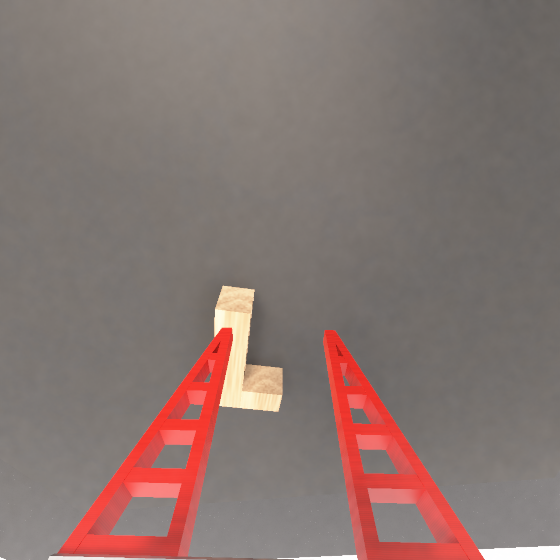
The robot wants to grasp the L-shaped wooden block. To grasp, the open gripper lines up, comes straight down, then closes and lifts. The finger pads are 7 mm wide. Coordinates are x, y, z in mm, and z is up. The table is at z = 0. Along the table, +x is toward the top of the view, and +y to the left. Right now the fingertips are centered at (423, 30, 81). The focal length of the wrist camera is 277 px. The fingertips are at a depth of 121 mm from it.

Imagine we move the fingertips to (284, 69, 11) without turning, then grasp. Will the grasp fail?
Yes.

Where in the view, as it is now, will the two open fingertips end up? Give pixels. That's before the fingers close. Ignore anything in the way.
(216, 391) and (259, 392)
